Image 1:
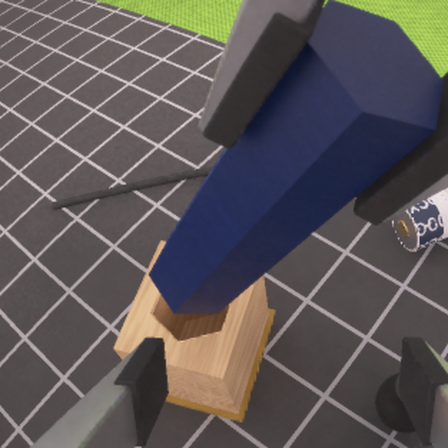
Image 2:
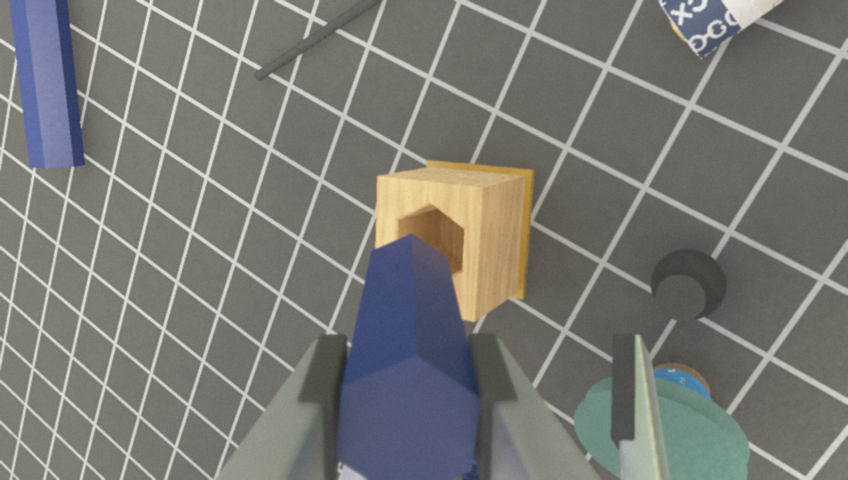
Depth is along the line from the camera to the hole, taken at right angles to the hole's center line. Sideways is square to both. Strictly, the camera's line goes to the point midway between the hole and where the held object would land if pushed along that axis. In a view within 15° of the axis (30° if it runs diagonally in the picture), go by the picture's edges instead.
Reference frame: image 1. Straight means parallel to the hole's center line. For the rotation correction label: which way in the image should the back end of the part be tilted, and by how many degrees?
Left, 23°
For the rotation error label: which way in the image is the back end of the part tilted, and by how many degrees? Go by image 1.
Right, 23°
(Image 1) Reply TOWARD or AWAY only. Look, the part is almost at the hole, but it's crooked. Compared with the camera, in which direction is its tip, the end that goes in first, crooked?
AWAY
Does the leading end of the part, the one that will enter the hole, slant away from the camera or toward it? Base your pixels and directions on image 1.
away
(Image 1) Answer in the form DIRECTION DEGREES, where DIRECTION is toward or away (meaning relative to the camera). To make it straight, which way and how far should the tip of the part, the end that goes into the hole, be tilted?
toward 19
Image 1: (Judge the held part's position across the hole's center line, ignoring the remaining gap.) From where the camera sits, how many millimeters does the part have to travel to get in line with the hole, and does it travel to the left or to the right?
3.4 mm, to the left
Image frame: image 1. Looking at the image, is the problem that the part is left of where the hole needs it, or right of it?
It's right of it.
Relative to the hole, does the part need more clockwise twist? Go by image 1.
No.
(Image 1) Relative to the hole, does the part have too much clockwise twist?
Yes.
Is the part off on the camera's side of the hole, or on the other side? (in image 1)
the camera's side
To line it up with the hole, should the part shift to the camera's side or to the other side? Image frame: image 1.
the other side
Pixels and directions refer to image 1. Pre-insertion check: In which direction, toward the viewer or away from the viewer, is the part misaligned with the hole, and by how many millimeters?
Toward the viewer, 7.6 mm
